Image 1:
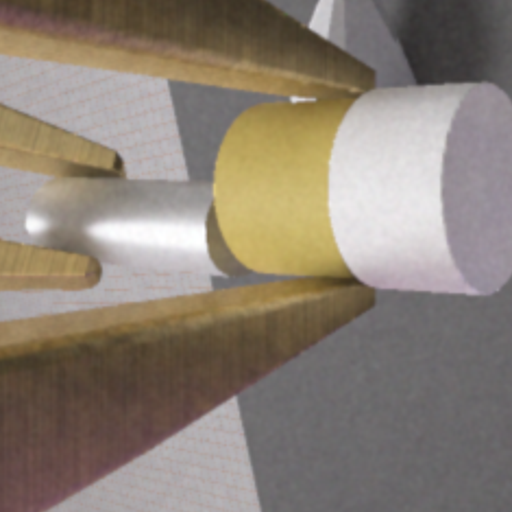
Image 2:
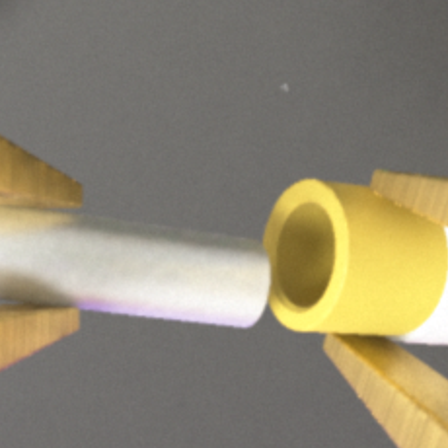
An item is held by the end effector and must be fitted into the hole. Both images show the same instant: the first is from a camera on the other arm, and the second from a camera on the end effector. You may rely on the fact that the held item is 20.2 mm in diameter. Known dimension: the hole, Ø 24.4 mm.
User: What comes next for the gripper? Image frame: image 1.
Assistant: Tilt the item's tail end 5° towards the camera, pivoting on its tip. Move the item 0.9 cm up in the image and 0.3 cm towards the camera. Then slide it straight in.

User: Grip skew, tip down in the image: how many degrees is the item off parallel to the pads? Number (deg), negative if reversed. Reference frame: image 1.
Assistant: 6
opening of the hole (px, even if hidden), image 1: (270, 188)
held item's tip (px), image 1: (240, 229)
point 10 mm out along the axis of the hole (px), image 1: (232, 188)
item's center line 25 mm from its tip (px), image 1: (160, 224)
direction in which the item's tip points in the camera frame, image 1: [0.83, 0.02, -0.56]
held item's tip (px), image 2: (248, 283)
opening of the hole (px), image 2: (300, 254)
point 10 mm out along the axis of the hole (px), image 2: (262, 250)
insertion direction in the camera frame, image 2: [0.93, 0.08, 0.36]
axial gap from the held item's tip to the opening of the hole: 1.0 cm
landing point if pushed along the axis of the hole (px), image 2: (285, 285)
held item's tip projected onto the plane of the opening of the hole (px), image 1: (277, 230)

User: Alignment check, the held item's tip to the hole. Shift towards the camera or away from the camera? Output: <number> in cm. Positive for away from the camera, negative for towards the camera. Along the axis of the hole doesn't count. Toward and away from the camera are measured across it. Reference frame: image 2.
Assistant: -0.5

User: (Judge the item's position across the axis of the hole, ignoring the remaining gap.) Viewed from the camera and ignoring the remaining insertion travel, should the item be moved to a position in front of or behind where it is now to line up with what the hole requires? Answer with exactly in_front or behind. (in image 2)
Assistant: in_front
